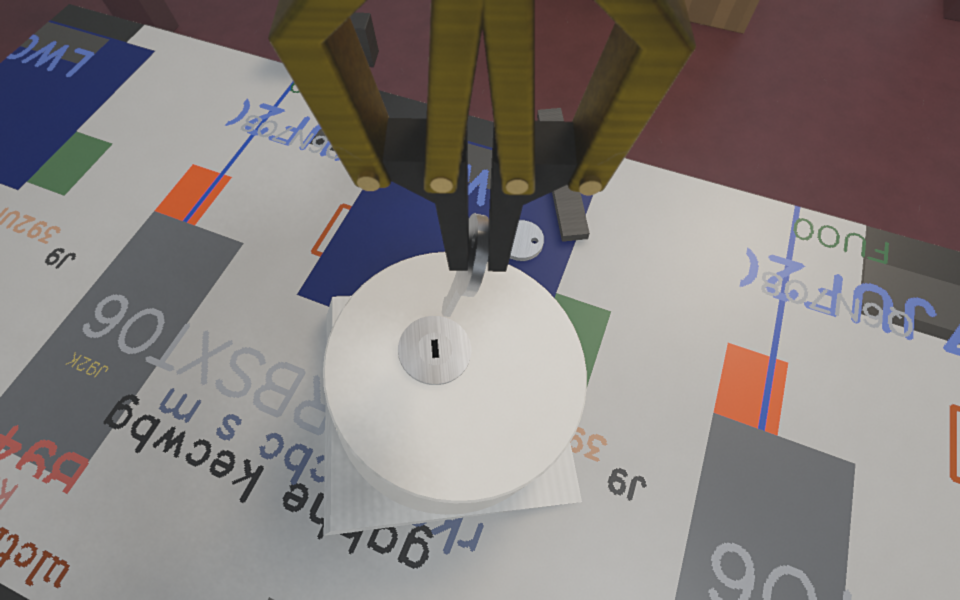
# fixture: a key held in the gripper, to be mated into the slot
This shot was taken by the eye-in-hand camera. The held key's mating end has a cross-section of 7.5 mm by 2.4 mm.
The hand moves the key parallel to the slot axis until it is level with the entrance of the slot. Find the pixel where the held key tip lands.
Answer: [439, 341]
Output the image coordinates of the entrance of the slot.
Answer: [435, 348]
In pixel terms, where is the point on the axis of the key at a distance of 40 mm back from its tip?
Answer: [477, 246]
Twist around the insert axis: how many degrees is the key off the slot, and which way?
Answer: 8°, clockwise
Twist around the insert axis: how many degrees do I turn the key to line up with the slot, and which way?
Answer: 8°, counterclockwise
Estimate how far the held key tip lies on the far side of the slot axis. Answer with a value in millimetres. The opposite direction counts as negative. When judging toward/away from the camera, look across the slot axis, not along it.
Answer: 3.5
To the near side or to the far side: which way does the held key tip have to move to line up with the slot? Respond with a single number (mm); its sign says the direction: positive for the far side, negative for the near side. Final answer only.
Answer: -3.5
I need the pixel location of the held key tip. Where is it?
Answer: [445, 311]
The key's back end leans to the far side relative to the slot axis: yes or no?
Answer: Yes
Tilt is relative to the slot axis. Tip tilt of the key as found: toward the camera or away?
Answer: As found, the tip is tilted 3° toward the camera.
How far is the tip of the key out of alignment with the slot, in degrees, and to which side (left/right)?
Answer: 8 degrees, left
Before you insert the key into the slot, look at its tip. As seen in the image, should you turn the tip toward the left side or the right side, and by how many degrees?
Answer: The right side, 8 degrees
